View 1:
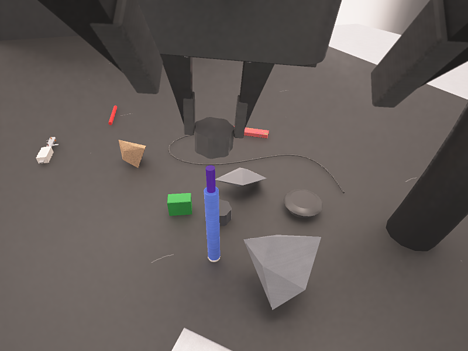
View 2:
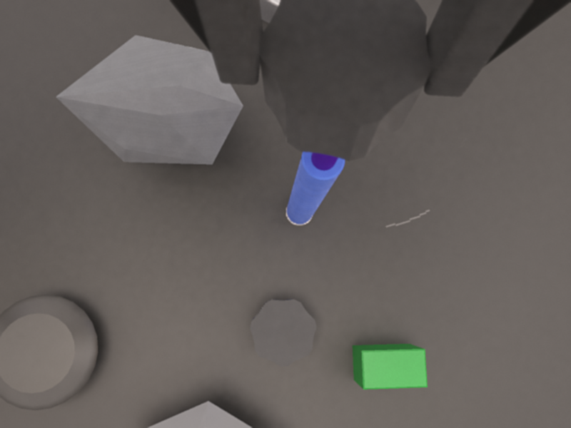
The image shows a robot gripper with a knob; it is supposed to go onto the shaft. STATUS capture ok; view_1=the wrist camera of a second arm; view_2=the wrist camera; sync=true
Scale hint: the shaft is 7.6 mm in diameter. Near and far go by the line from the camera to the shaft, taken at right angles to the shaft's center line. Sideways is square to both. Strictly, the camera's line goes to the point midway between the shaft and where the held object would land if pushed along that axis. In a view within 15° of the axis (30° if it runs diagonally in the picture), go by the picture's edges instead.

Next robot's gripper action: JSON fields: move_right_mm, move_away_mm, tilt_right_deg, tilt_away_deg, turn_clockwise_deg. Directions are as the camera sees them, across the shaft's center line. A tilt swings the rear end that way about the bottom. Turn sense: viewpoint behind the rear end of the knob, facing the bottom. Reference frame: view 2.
{"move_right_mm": 3.0, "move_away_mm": 0.3, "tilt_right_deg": 5, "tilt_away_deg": -2, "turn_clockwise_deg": 0}
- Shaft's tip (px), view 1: (210, 167)
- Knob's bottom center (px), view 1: (213, 147)
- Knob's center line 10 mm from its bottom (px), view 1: (213, 136)
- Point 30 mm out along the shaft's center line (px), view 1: (208, 135)
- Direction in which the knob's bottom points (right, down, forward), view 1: [-0.09, 0.75, 0.66]
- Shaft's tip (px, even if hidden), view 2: (336, 131)
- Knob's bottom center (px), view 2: (337, 93)
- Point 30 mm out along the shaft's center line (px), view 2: (360, 76)
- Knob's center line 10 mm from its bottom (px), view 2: (341, 68)
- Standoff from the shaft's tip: 20.2 mm
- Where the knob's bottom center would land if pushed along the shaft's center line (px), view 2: (324, 127)
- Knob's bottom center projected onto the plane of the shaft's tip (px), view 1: (213, 168)
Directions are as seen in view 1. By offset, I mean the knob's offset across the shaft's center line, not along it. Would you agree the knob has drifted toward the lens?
Yes
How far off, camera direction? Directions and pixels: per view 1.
0.8 mm too close to the camera.
